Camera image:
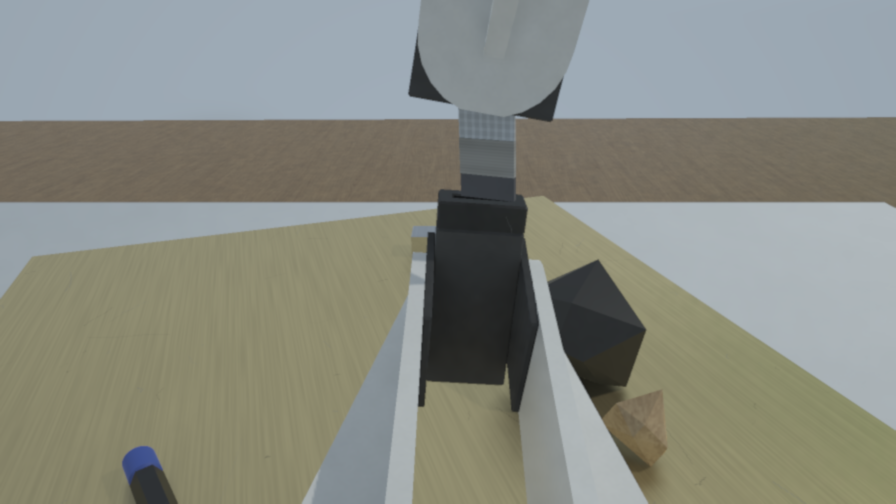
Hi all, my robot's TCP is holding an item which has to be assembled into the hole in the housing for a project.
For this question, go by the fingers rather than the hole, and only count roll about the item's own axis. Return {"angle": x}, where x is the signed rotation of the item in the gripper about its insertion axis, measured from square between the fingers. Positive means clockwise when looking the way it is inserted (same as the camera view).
{"angle": 27}

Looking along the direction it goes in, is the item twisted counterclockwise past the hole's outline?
No.

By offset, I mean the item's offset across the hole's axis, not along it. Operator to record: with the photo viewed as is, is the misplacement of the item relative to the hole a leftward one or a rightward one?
Rightward

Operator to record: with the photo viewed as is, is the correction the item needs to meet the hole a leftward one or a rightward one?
Leftward

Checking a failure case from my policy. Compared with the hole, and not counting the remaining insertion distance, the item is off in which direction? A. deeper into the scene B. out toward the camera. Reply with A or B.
B

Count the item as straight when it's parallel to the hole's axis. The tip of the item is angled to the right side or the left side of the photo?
It is angled to the right side.

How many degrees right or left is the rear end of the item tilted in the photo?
7° left.
